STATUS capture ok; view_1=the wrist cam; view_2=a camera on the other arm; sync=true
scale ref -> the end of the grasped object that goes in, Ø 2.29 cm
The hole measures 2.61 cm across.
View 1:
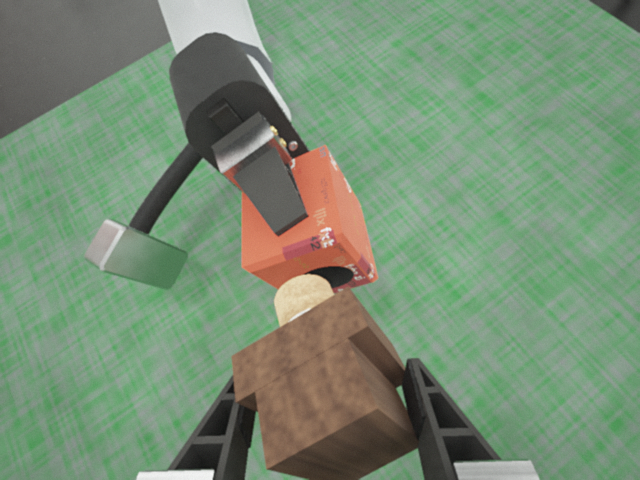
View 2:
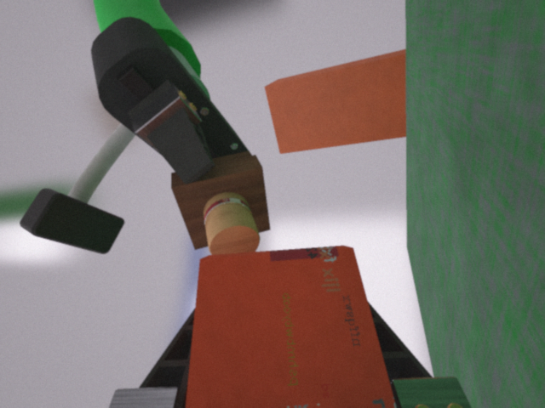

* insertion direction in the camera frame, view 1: [-0.13, -0.85, 0.52]
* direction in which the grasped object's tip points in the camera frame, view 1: [-0.29, -0.60, 0.75]
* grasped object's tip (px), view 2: (235, 245)
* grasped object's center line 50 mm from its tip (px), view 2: (220, 186)
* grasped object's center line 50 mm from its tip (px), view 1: (346, 424)
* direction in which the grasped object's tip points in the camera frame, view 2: [0.28, 0.57, -0.78]
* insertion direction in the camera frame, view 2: [0.07, 0.81, -0.59]
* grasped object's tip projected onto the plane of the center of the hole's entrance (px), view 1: (299, 264)
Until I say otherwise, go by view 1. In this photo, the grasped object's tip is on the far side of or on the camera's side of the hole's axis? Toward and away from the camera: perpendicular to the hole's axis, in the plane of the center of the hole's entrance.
camera's side
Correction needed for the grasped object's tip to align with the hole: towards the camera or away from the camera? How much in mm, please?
away, 18 mm
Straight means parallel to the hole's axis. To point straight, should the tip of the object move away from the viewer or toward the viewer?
toward
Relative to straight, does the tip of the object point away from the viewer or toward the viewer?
away
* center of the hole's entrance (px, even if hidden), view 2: (286, 274)
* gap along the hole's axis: 14 mm
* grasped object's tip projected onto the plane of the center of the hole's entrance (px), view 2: (234, 275)
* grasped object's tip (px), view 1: (302, 294)
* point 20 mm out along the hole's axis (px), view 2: (282, 233)
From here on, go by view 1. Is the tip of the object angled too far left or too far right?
Too far left
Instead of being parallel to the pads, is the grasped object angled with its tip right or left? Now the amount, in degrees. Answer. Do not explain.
left, 16°
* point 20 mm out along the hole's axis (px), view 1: (332, 320)
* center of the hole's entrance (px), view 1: (326, 278)
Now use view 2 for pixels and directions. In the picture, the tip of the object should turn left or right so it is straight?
left
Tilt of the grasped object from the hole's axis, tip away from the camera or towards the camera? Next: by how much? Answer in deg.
towards, 18°
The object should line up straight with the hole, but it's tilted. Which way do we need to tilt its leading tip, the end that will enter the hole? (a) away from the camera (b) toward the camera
a
